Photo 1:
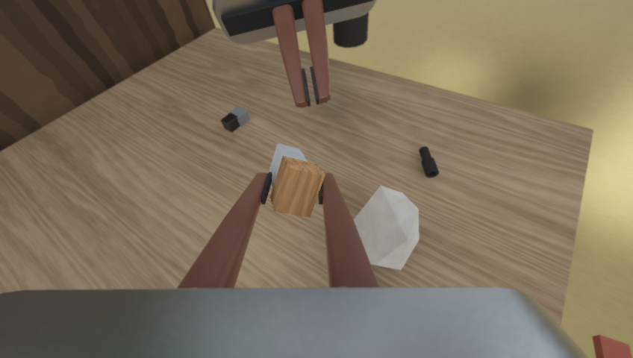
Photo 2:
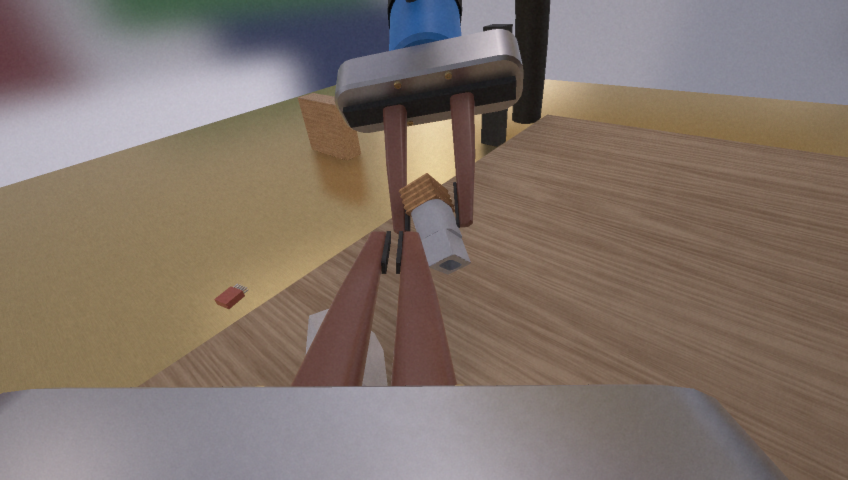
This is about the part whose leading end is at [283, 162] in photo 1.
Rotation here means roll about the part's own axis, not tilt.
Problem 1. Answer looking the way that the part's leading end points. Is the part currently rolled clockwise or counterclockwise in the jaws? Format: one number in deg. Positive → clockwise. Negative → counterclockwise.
19
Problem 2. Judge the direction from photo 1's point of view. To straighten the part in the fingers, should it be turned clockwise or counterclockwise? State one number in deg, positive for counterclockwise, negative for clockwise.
19
